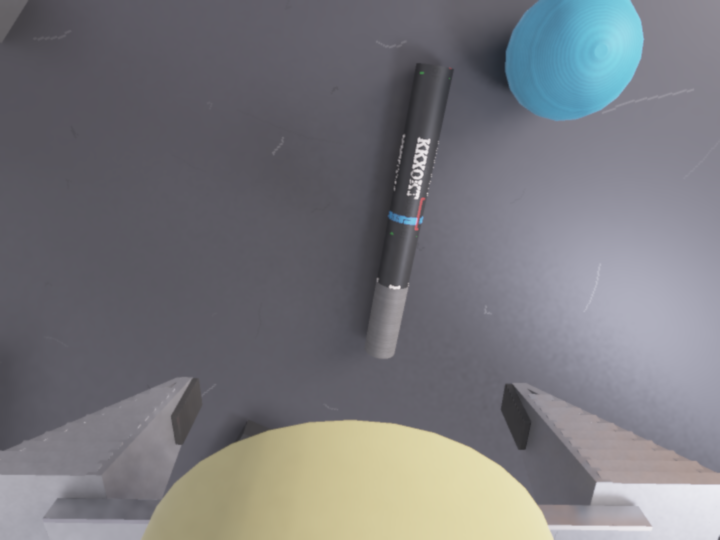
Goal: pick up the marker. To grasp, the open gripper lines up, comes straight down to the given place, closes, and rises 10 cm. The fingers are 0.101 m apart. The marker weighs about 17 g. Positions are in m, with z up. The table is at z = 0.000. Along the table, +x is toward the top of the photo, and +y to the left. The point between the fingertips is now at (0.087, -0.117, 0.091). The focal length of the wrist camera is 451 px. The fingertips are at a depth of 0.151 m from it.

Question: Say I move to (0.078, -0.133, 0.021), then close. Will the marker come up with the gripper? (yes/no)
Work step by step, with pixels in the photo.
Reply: Open fingertips: (283, 315) and (490, 319)
Their height above the table: 0.021 m
Way in: clear.
Between the pads: nothing. They close 0.004 m short of it.
Answer: no
